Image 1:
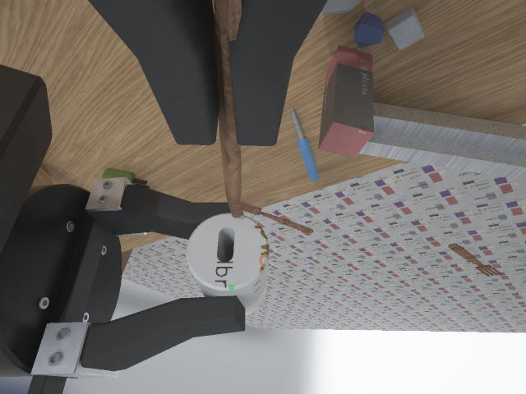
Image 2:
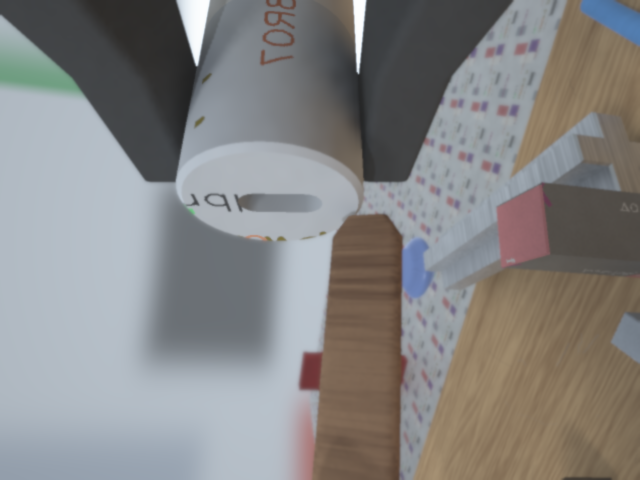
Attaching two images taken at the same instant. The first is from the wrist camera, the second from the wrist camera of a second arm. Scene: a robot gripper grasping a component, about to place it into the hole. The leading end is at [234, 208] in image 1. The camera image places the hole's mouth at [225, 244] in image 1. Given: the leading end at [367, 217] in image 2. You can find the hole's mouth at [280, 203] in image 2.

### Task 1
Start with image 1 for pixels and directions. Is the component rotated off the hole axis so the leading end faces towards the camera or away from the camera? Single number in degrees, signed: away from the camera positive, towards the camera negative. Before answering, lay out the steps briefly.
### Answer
If it were straight, the component would be seen about 30° from end-on
It's seen about 25° from end-on
Its back end leans 30 - 25 = 5° towards the camera, so its leading end points away from the camera
Answer: 5

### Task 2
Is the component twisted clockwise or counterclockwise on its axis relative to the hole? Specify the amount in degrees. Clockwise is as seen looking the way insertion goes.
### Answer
19 degrees counterclockwise

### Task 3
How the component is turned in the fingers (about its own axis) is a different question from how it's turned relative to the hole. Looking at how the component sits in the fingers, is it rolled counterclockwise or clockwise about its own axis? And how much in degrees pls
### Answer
19 degrees counterclockwise

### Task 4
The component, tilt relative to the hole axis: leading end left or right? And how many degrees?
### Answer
1 degree left

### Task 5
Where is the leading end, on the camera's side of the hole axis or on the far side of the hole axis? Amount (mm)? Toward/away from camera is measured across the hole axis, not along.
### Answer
14.8 mm to the far side

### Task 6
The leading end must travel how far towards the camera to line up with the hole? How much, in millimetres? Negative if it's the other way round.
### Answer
14.8
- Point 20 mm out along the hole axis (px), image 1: [220, 220]
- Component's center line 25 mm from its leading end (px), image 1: [232, 178]
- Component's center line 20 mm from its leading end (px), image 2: [362, 329]
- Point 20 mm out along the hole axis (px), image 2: [274, 316]
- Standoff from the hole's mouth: 1.3 mm
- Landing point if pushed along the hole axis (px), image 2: [367, 211]
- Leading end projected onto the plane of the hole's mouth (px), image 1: [234, 210]

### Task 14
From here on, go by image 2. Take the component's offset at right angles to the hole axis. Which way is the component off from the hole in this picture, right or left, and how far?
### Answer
Right, 15.6 mm
